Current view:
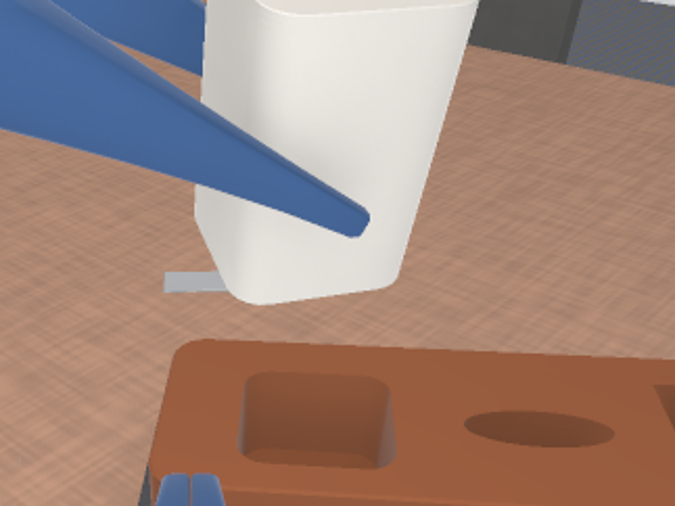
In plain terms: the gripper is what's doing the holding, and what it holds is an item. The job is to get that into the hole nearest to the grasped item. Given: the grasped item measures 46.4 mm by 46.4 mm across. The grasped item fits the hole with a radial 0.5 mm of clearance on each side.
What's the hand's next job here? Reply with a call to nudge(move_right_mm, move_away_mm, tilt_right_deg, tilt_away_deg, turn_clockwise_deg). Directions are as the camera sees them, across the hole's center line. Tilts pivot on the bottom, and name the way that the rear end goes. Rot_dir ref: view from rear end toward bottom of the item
nudge(10.8, -0.3, -5, 9, 22)
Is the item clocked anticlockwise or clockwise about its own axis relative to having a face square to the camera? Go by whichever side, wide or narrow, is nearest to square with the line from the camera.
anticlockwise
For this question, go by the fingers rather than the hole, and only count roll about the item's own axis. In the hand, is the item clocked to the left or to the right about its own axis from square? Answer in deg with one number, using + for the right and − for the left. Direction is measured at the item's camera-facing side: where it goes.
21
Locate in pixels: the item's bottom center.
(293, 242)
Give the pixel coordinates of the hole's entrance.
(316, 416)
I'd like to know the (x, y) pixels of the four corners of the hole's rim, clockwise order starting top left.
(245, 370), (389, 377), (398, 471), (234, 461)
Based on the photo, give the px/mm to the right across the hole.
3.2
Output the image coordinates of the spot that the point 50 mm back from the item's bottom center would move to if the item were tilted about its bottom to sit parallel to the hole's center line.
(307, 34)
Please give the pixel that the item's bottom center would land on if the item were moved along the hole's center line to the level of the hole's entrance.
(281, 413)
